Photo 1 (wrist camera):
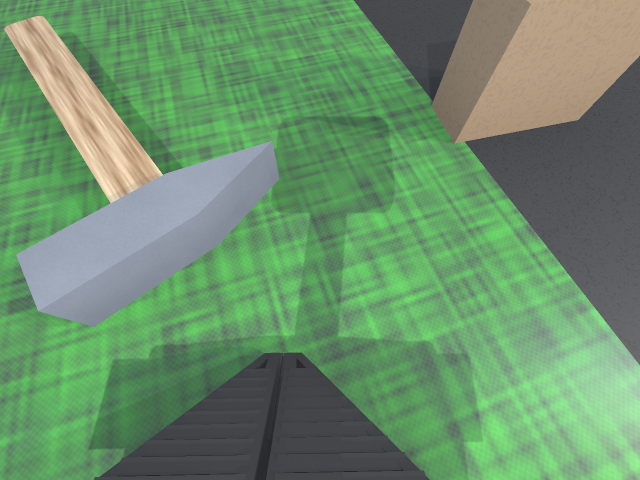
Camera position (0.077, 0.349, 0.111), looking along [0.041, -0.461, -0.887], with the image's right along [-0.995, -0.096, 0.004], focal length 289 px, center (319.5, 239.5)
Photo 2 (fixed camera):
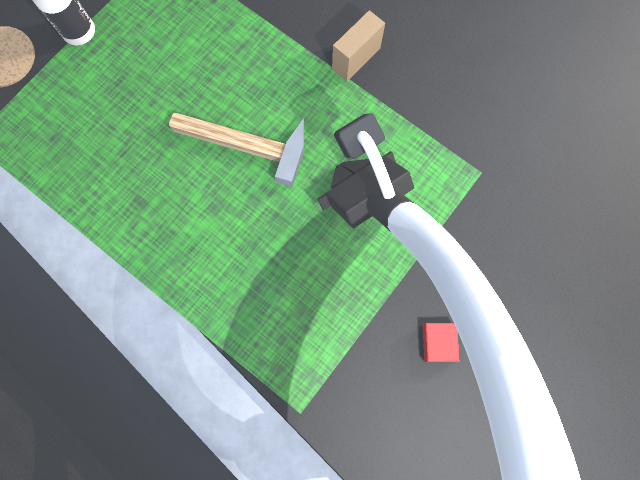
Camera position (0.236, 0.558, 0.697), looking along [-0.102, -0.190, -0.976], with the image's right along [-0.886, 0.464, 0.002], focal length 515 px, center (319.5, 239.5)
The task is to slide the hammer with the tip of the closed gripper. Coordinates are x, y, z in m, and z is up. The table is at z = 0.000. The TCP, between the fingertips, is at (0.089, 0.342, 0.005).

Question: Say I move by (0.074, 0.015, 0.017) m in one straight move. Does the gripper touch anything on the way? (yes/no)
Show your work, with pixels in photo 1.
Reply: Path of the gripper's tip: (284, 363) to (1, 389)
Height above the table: 0.005 m to 0.022 m
Nothing is in the way.
Answer: no

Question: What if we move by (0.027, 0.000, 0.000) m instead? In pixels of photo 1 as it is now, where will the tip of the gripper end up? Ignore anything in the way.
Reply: (204, 355)
